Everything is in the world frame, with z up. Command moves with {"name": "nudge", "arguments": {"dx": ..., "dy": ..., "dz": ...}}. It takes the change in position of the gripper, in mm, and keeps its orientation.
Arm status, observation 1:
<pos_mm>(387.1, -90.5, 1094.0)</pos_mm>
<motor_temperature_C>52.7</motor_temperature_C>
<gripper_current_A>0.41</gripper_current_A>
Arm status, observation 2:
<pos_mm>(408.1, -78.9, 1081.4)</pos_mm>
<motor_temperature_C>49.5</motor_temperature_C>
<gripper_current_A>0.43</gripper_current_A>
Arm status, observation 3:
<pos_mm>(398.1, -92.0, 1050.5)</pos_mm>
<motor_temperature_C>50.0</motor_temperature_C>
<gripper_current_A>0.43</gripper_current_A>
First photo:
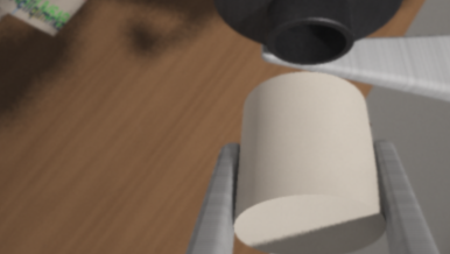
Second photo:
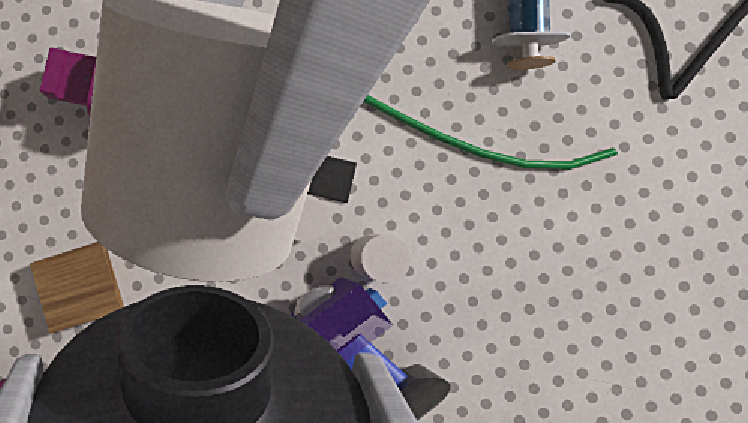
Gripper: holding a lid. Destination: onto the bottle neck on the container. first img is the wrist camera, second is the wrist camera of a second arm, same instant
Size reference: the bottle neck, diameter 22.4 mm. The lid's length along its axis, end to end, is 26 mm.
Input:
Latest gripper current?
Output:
0.43 A
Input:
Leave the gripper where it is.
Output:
{"name": "nudge", "arguments": {"dx": 0.0, "dy": 0.0, "dz": 0.0}}
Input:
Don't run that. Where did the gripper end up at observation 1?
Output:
(387.1, -90.5, 1094.0)
